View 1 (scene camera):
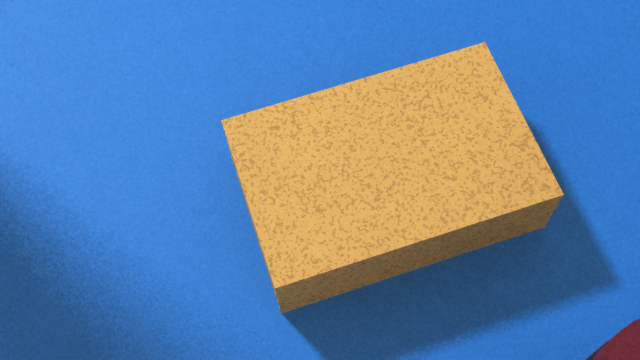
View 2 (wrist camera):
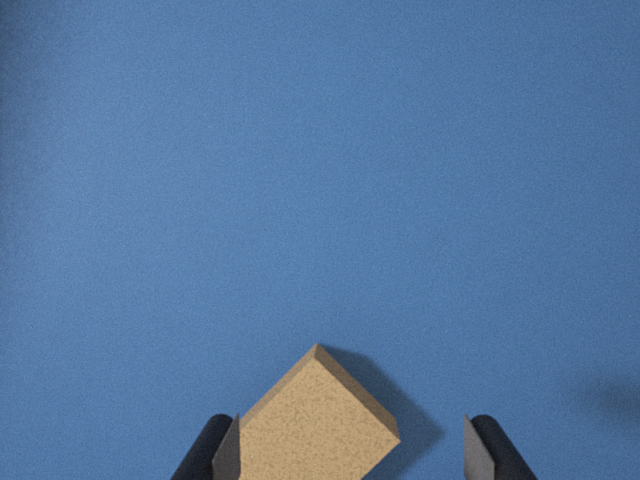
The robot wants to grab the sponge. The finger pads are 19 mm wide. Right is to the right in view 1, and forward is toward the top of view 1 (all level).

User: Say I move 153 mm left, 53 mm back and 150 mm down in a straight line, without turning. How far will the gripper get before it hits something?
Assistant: About 194 mm
